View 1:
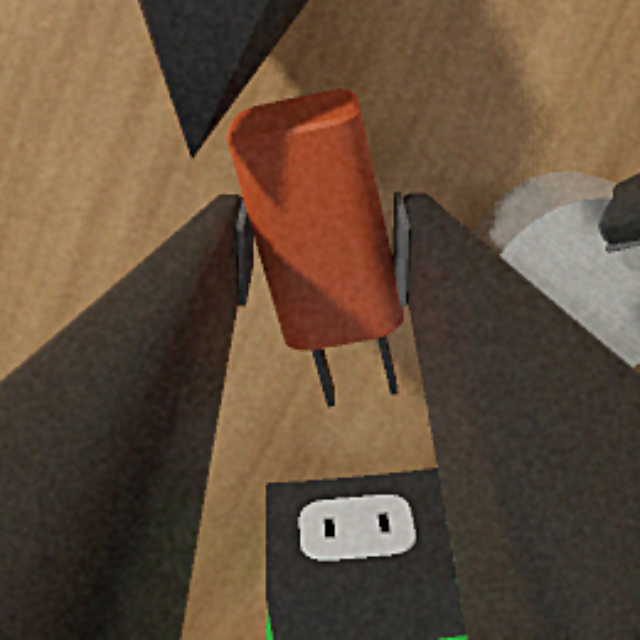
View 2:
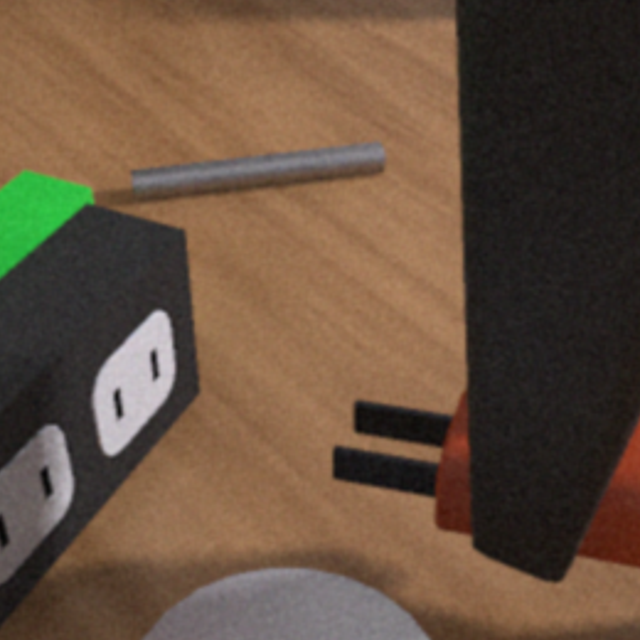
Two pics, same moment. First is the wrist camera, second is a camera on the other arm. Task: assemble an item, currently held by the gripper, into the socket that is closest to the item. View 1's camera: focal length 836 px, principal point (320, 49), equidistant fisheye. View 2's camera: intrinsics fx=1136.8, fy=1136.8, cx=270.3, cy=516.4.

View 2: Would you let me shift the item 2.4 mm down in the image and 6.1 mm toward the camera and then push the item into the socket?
No. That move goes the wrong way. Tilt the item's back end 8° down in the image and 4° toward the camera, pivoting on its tip. Roll it 3° counterclockwise, as seen from its back end. Move the item 2.4 mm down in the image and 6.1 mm away from the camera. Then push it straight in.
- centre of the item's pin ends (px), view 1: (362, 392)
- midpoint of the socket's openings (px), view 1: (356, 525)
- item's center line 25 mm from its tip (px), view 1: (336, 291)
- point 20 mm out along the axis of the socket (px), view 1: (352, 462)
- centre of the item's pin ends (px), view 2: (343, 438)
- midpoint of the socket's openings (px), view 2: (136, 384)
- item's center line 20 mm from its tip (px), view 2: (461, 459)
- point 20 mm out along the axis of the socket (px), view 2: (230, 415)
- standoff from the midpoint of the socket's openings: 43.6 mm
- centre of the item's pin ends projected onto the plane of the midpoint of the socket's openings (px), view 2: (125, 366)
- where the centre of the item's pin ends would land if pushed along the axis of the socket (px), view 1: (370, 541)

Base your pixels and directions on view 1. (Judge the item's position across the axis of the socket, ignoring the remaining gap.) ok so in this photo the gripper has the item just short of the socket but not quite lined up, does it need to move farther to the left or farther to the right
farther to the left

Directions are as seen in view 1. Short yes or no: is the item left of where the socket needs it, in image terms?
No
